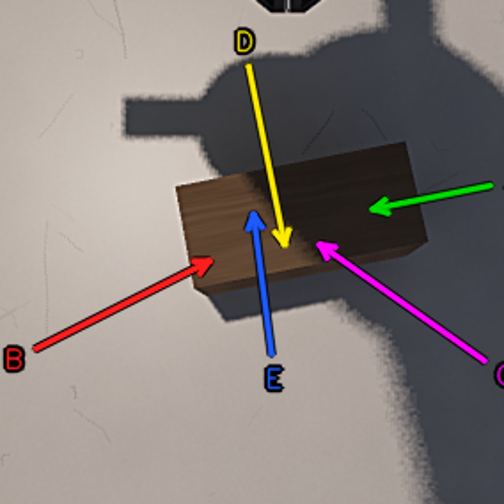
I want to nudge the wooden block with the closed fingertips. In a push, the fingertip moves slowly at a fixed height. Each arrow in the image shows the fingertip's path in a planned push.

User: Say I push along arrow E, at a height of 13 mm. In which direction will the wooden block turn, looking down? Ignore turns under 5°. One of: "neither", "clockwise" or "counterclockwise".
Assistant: clockwise
